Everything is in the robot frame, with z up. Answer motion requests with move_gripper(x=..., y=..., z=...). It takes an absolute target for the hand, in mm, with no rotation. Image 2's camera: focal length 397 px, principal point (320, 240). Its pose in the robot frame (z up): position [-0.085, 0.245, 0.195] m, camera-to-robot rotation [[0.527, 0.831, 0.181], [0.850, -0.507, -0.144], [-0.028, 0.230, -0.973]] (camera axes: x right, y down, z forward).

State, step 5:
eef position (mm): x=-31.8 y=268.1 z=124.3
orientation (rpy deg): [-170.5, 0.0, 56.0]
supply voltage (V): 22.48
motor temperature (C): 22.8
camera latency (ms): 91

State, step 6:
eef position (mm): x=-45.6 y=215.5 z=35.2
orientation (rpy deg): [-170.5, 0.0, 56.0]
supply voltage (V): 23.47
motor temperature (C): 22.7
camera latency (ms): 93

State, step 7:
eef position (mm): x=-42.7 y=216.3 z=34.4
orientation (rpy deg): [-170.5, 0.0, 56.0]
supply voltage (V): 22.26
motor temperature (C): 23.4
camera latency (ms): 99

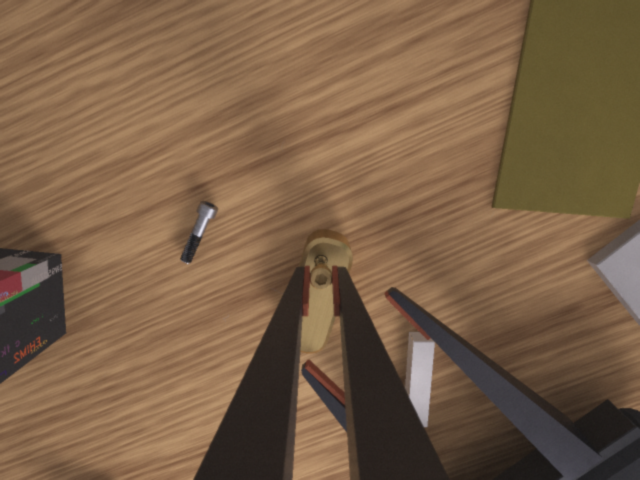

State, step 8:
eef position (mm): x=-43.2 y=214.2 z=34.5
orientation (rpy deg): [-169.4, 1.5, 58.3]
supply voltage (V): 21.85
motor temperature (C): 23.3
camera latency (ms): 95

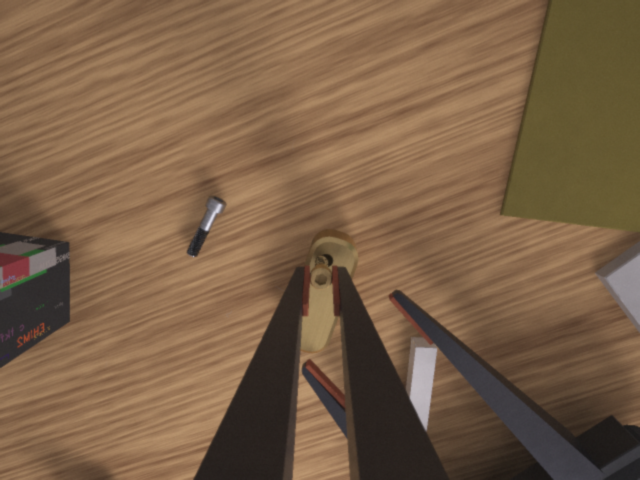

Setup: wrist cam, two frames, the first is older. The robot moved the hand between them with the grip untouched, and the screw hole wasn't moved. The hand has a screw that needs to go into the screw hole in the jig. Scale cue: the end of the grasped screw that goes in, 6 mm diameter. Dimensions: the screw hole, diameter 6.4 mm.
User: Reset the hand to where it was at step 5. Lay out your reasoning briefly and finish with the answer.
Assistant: Now at x=-43.2 y=214.2 z=34.5
Move by x=11.4 y=53.9 z=89.8
x: -43.2 + 11.4 = -31.8
y: 214.2 + 53.9 = 268.1
z: 34.5 + 89.8 = 124.3
=> move_gripper(x=-31.8, y=268.1, z=124.3)

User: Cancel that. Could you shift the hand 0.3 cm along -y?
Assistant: move_gripper(x=-43.2, y=211.2, z=34.5)
